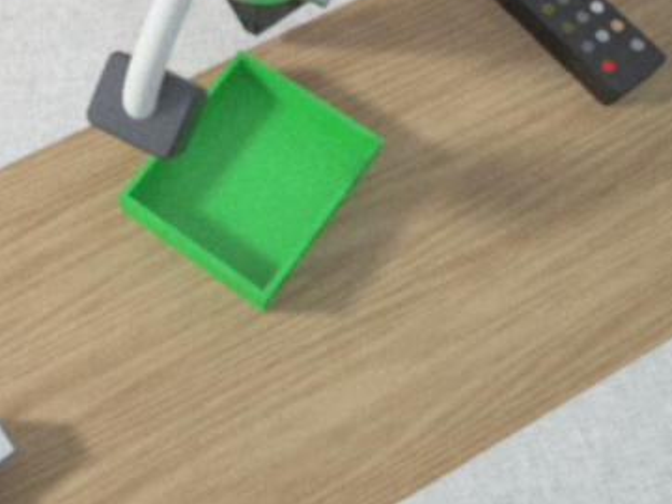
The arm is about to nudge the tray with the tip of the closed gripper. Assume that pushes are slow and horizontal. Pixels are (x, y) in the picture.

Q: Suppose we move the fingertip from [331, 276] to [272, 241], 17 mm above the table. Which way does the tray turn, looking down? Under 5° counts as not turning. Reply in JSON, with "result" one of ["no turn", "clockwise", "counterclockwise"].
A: {"result": "clockwise"}
